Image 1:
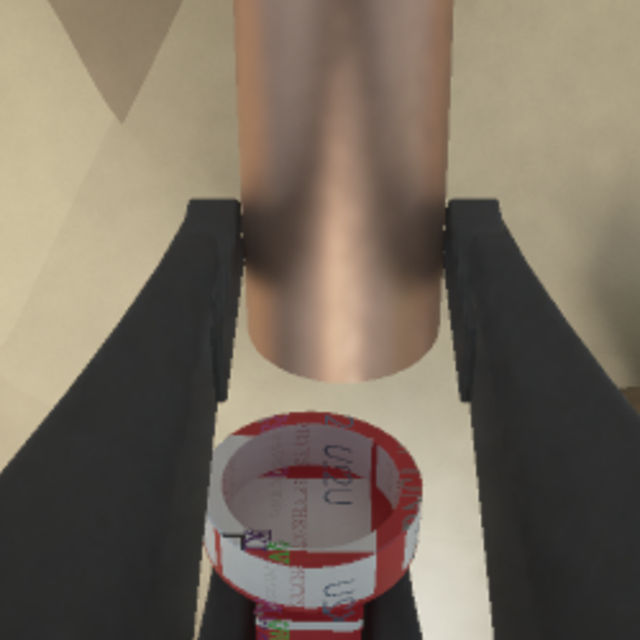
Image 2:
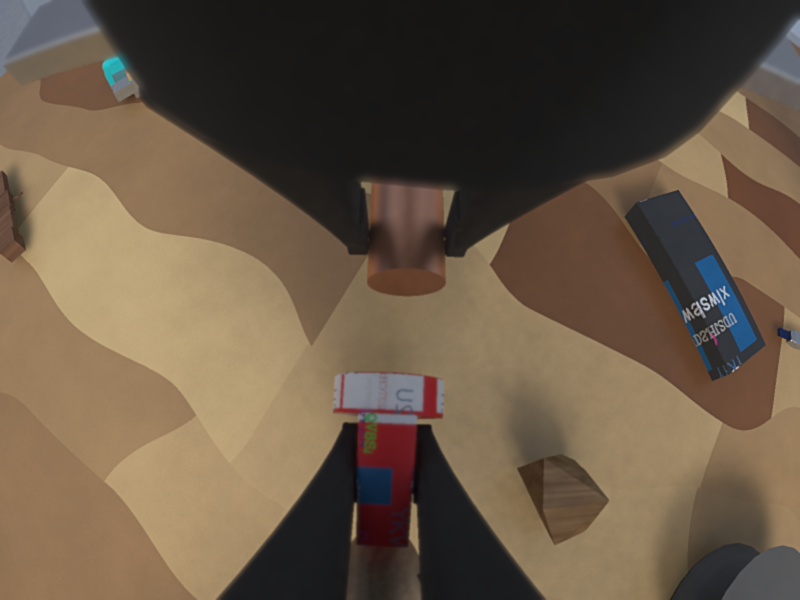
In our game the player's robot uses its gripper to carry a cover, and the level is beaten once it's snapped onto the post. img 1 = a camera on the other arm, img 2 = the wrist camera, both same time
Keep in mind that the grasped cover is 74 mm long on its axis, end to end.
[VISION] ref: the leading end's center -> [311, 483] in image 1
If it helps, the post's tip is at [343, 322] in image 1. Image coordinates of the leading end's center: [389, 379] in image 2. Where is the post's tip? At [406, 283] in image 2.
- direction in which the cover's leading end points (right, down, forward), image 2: [0.04, -0.96, 0.29]
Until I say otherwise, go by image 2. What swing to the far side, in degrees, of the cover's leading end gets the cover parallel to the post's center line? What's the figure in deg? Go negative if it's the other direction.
1.4
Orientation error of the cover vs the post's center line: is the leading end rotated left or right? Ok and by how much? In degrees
right, 1.4°
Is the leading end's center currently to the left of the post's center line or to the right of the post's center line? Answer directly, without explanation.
left
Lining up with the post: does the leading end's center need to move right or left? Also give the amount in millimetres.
right, 3.9 mm
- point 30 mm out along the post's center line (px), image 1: [343, 505]
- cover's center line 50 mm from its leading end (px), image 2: [380, 572]
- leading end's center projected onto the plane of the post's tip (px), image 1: [307, 322]
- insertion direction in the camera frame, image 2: [0.02, -0.95, 0.31]
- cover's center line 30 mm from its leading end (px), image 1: [309, 620]
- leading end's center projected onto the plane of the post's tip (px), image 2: [391, 283]
